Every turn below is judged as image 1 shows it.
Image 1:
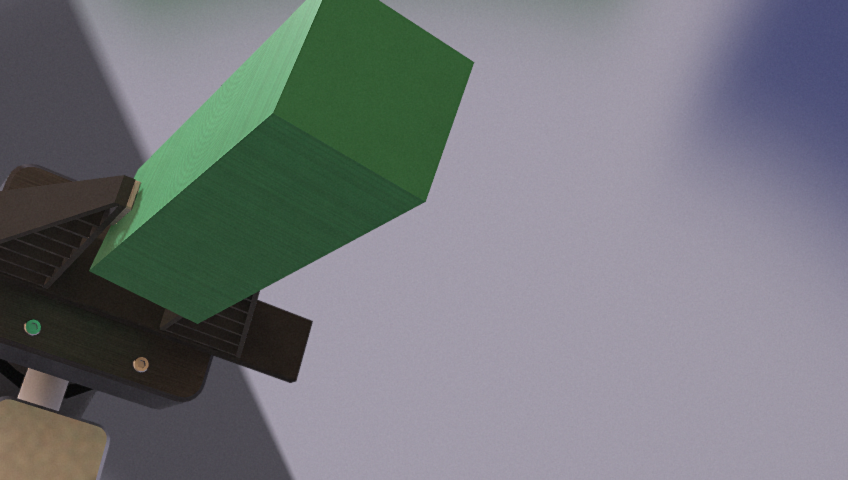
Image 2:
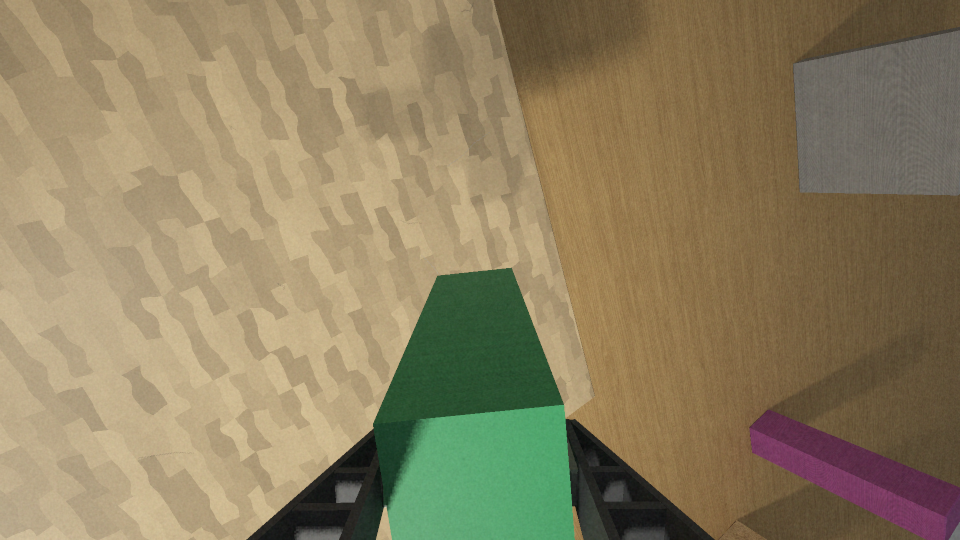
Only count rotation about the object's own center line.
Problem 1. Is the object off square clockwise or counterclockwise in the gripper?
clockwise
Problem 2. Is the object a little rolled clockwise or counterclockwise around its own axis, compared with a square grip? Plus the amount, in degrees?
6° clockwise
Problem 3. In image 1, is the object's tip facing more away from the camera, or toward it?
toward
